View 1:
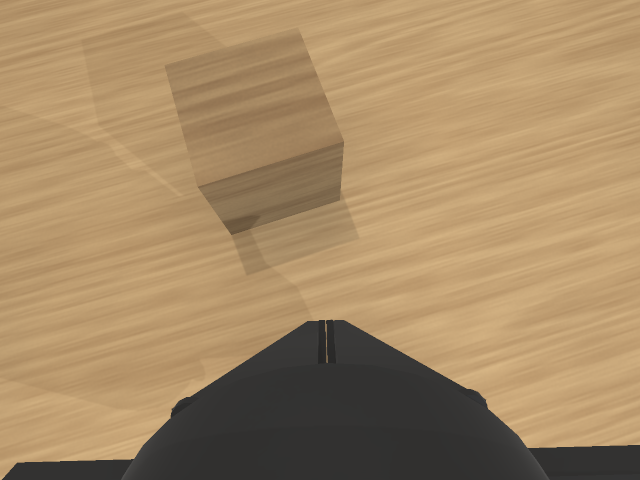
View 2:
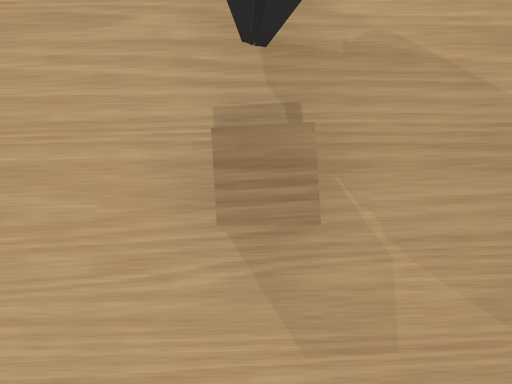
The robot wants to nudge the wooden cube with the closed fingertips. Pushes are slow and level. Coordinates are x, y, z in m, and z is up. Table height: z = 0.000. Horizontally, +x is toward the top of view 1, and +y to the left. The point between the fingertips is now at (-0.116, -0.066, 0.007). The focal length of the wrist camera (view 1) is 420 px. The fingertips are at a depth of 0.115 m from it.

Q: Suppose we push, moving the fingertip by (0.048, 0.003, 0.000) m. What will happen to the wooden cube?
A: It slides, and turns counterclockwise by about 20° (seen from above).

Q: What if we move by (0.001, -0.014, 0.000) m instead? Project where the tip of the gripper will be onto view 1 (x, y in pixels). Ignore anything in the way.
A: (378, 336)
